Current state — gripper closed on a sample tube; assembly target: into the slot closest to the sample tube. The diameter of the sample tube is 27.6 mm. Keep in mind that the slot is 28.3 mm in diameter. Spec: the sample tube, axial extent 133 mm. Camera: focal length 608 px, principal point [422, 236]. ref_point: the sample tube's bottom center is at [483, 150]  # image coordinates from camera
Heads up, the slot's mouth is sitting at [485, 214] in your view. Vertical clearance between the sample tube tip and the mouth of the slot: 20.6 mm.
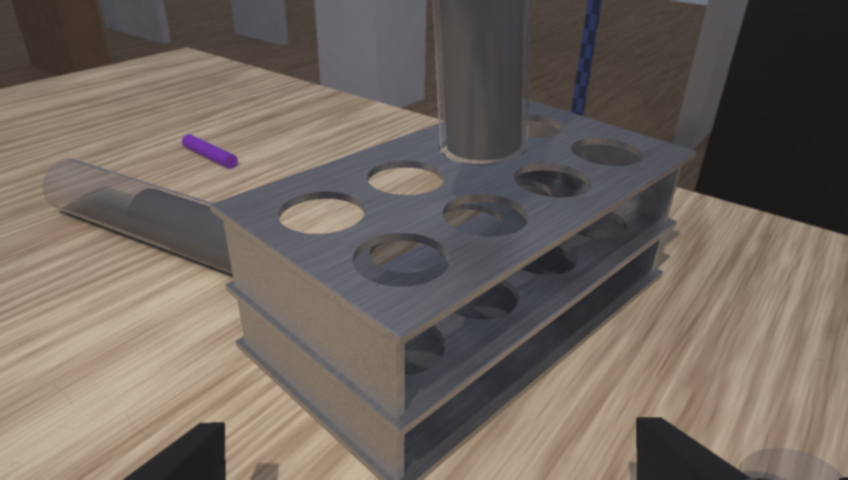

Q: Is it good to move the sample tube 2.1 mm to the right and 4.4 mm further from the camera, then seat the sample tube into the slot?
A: Not yet. That move goes the wrong way. Swing the sample tube's back end 5 degrees to the right and 2 degrees nearer to the camera, pivoting on its bottom. Move the sample tube 2.1 mm to the right and 4.4 mm nearer to the camera. Then push it straight in.
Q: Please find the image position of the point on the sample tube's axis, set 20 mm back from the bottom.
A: [482, 87]
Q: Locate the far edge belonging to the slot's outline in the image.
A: [486, 194]
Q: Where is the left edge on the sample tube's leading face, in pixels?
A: [445, 150]
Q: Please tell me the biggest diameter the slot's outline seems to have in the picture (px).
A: 86
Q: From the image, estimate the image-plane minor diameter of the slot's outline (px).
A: 42
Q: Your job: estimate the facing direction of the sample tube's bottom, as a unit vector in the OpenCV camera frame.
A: [0.06, 0.87, 0.48]
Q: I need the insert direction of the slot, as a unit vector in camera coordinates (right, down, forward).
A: [-0.02, 0.85, 0.52]
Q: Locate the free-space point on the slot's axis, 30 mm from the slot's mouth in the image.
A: [492, 127]
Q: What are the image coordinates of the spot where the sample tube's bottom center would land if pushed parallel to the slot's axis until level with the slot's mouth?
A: [479, 207]
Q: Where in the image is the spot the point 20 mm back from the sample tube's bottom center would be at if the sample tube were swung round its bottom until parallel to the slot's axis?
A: [488, 88]
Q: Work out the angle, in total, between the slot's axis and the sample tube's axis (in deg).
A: 5
